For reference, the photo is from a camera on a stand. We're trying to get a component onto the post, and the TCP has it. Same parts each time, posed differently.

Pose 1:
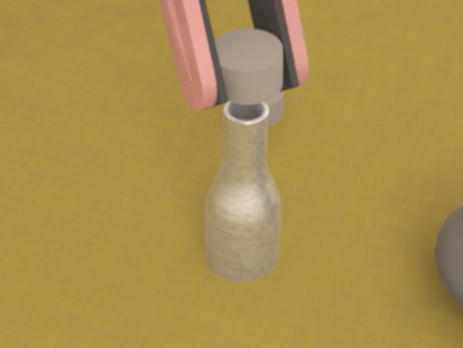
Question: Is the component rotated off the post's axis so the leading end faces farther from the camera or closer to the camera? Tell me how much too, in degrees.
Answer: Farther, 1.6 deg
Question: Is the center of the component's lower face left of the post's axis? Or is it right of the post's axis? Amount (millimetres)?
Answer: 0 mm
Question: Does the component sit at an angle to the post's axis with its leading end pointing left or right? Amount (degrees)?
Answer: Right, 3.1 deg
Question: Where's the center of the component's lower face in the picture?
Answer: [248, 83]
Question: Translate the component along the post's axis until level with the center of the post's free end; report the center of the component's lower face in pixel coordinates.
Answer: [247, 123]
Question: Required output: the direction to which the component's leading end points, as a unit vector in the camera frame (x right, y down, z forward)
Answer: [0.04, 0.68, 0.73]

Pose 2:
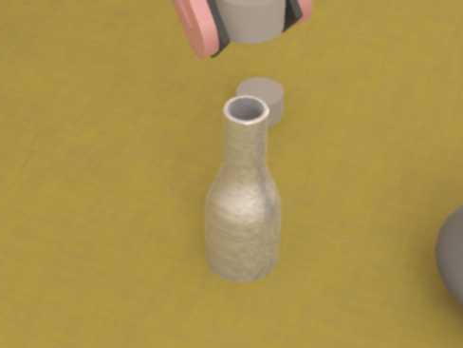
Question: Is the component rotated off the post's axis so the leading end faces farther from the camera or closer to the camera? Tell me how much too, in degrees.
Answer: 0.0 deg
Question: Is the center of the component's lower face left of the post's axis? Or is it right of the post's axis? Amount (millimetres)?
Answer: 0 mm
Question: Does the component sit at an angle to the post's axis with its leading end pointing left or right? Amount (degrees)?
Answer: Right, 0.1 deg
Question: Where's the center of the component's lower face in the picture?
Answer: [248, 24]
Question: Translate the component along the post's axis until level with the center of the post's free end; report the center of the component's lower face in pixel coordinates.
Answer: [246, 109]
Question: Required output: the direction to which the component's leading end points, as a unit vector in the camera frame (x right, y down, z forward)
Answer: [-0.02, 0.70, 0.71]

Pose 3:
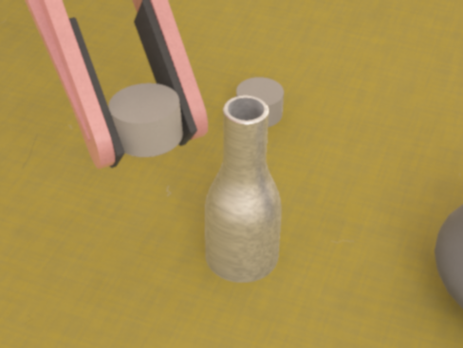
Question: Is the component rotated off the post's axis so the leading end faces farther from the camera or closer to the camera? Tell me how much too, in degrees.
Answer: Closer, 3.5 deg
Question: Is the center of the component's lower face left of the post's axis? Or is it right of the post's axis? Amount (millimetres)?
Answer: Left, 28 mm
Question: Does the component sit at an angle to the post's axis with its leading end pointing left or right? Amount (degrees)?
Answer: Right, 3.0 deg
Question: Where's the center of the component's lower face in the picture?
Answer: [148, 136]
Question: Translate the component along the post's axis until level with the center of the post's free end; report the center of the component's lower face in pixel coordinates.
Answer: [149, 142]
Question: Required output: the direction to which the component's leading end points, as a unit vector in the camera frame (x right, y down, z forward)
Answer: [0.04, 0.74, 0.67]
